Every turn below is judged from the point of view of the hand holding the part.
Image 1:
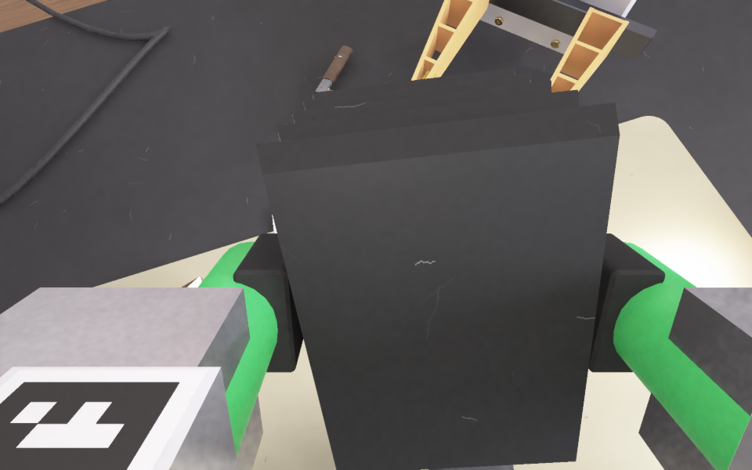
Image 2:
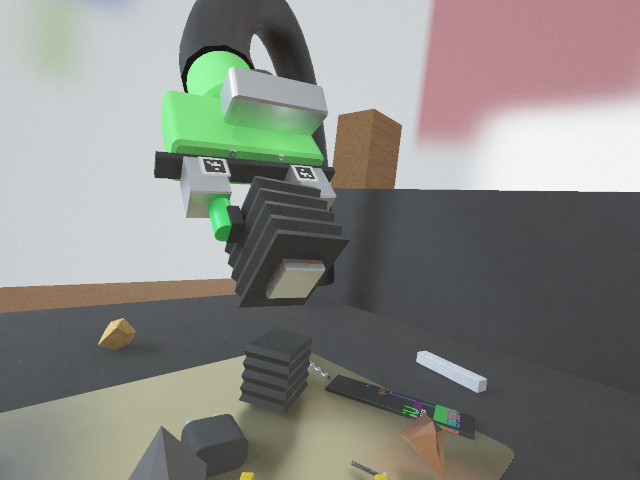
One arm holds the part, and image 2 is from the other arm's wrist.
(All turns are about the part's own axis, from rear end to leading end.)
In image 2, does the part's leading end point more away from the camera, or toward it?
Toward
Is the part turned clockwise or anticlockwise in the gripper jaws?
Anticlockwise
